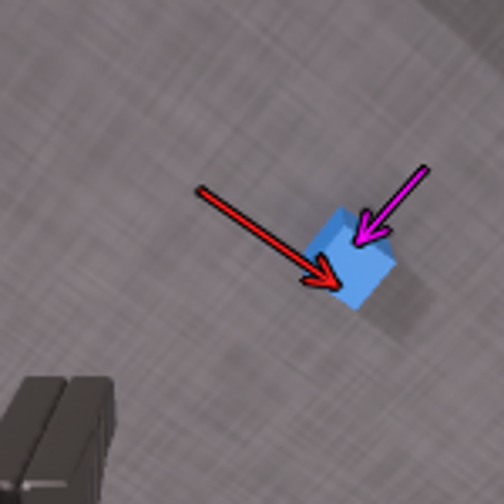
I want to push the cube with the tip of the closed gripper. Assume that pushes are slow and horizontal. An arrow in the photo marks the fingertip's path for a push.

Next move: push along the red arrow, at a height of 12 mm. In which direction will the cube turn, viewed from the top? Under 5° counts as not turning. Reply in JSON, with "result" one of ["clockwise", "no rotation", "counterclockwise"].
{"result": "counterclockwise"}
